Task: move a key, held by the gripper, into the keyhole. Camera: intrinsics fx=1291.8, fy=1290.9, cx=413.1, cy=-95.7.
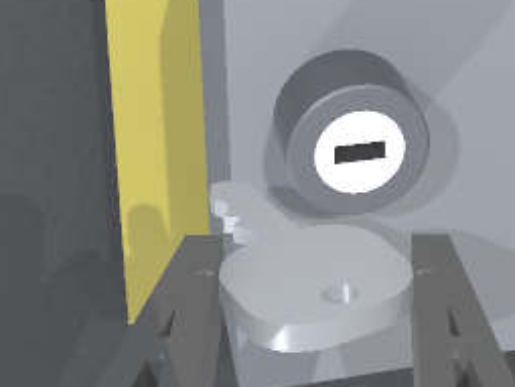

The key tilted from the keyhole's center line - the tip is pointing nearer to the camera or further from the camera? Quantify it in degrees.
further, 2 deg
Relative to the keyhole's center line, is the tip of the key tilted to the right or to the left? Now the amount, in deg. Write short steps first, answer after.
Tip at (218, 190)
30 mm back along its center line: (321, 289)
If it were straight, that would be at (249, 330)
The difference has a component of 80.8 px to the right
At about 9.17 px/mm, that's 80.8 / 9.17 = 8.8 mm
Its rear end leans asin(8.8 / 30) = 17° that way, so its tip points to the left
Answer: left, 17 deg
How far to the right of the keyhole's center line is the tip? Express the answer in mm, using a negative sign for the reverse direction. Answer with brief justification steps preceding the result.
Tip at (218, 190), keyhole at (359, 152)
Gap along the axis ≈ 1.6 mm
Pushed straight in, it lands at (217, 184)
Its miss has a component of 145.4 px to the left
Scale that way ≈ 7.55 px/mm
Offset = 145.4 / 7.55 = 19.3 mm
Answer: -19.3
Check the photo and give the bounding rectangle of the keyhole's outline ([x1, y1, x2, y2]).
[334, 140, 384, 164]
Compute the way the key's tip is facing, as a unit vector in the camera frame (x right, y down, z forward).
[-0.51, -0.18, 0.84]
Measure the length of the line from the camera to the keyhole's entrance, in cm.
17.9 cm
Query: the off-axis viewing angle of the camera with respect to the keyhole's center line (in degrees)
32 deg
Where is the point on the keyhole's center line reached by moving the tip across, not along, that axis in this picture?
(362, 158)
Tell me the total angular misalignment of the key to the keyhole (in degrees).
17 deg
